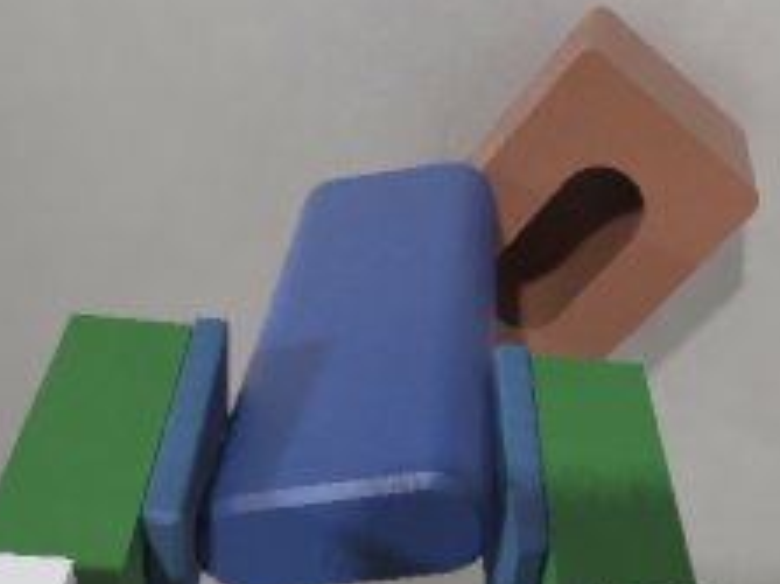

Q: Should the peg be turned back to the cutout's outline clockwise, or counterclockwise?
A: counterclockwise

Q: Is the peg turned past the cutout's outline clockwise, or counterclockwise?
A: clockwise

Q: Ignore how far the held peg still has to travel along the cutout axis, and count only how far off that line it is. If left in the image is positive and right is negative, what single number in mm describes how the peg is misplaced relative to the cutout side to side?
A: +16.1 mm

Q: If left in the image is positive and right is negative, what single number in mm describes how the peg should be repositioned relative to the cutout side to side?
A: -16.1 mm

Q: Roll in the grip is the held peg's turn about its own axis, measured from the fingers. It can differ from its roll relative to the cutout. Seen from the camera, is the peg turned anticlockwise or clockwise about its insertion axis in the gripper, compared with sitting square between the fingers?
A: Anticlockwise

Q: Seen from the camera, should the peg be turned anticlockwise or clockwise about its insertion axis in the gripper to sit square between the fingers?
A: Clockwise

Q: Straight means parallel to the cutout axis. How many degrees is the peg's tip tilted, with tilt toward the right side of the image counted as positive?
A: -7°

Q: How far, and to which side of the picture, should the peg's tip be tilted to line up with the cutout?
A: 7° to the right

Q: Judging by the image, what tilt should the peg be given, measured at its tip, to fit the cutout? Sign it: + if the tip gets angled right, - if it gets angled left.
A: 7°
